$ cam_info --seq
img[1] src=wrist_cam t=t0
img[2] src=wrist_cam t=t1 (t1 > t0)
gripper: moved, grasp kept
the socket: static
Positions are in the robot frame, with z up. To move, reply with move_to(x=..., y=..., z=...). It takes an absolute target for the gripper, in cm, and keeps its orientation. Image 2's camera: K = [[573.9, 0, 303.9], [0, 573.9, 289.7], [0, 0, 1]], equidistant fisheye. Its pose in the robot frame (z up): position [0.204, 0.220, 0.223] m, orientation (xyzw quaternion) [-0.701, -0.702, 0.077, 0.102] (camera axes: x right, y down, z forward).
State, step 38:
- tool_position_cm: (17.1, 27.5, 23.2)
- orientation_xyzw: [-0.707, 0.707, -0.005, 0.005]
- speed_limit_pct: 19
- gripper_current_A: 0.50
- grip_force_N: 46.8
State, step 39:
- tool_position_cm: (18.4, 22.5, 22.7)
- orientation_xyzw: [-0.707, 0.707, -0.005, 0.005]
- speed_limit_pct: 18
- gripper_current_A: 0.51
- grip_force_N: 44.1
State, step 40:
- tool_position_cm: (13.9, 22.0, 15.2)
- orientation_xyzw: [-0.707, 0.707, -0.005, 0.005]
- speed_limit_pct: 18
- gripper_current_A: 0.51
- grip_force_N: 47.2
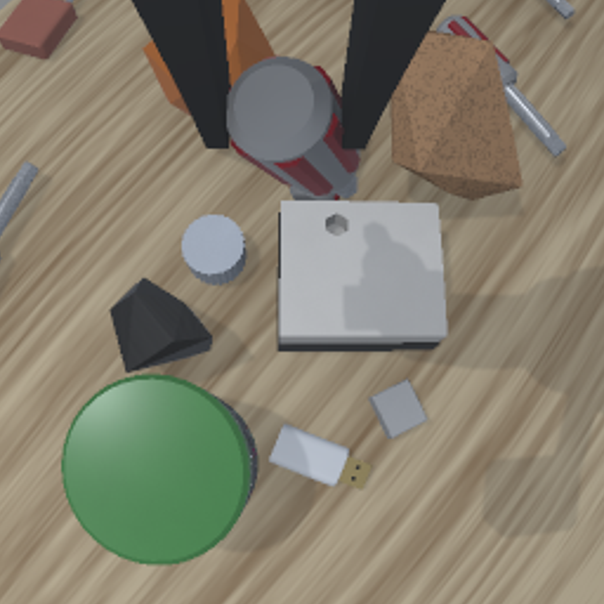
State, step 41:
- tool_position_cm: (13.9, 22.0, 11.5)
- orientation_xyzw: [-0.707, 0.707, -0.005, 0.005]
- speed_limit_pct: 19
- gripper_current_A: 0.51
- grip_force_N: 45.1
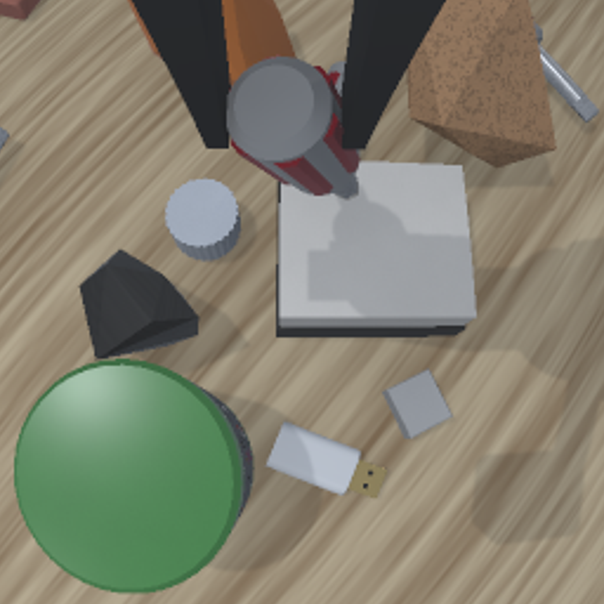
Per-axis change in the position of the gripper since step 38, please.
(-3.2, -5.5, -11.7)
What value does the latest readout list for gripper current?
0.51 A
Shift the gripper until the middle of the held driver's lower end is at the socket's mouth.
move_to(x=13.8, y=22.0, z=11.2)
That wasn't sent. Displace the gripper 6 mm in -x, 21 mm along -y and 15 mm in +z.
move_to(x=13.3, y=19.9, z=13.0)
